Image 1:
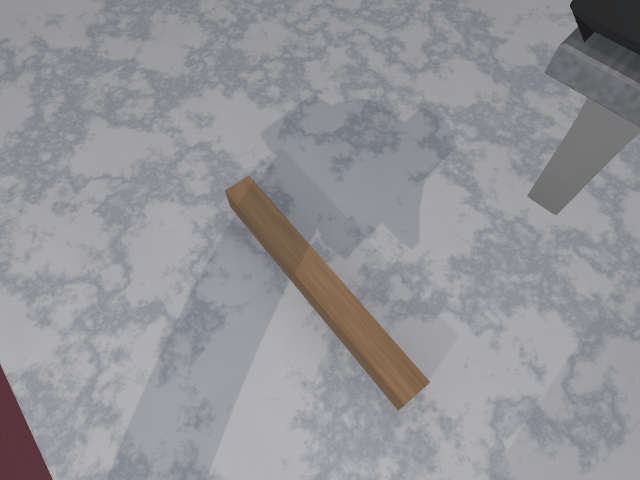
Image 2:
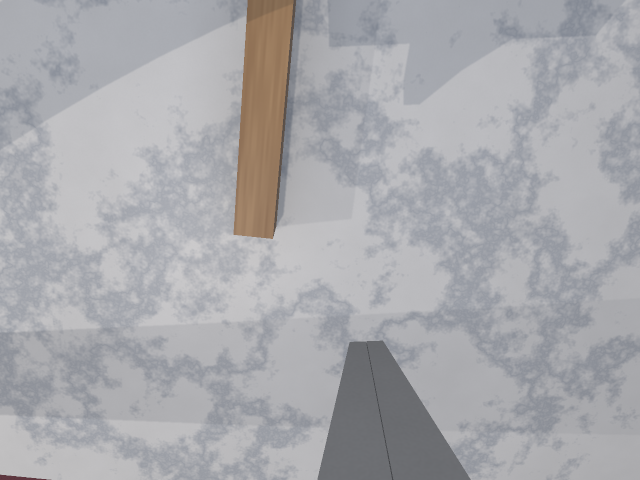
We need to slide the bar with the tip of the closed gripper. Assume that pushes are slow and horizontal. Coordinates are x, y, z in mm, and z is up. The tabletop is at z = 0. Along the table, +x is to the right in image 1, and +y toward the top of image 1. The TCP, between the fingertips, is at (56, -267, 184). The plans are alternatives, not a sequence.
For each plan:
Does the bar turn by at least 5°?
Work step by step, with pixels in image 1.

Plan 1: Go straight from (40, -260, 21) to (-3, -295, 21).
Center of mass: (317, 283)
Path: (421, 315) to (361, 364)
Looking along the push, its line passes 66 mm left of the center of mass.
Pushing on the left turns it clockwise.
Answer: Yes.

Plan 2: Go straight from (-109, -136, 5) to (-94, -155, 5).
Center of mass: (317, 283)
Path: (226, 179) to (242, 198)
The line of the push goes through the center of mass.
That leaves almost no lever to turn it.
Answer: No.

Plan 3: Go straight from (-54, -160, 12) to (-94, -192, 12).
Center of mass: (317, 283)
Path: (291, 198) to (239, 234)
Looking along the push, its line passes 71 mm right of the center of mass.
Pushing on the right turns it counterclockwise.
Answer: Yes.

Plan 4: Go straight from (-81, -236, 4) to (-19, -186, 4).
Center of mass: (317, 283)
Path: (252, 290) to (334, 232)
Looking along the push, its line passes 28 mm left of the center of mass.
Pushing on the left turns it clockwise.
Answer: Yes.

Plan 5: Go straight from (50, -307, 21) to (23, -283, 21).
Center of mass: (317, 283)
Path: (443, 383) to (399, 348)
Looking along the push, its line passes 1 mm left of the center of mass.
That leaves almost no lever to turn it.
Answer: No.

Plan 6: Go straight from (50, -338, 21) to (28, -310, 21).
Center of mass: (317, 283)
Path: (449, 434) to (409, 388)
The line of the push goes through the center of mass.
That leaves almost no lever to turn it.
Answer: No.
